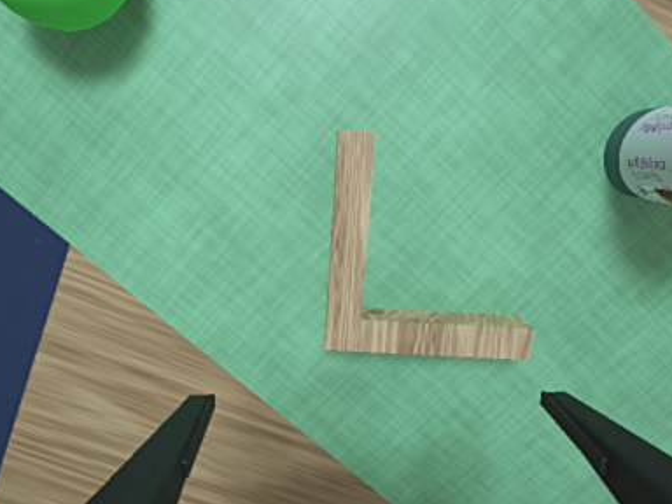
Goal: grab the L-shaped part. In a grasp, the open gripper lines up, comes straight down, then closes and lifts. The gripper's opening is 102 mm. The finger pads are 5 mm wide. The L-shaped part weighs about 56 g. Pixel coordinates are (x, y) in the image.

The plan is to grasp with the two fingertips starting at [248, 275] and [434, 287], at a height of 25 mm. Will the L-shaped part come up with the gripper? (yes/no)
no
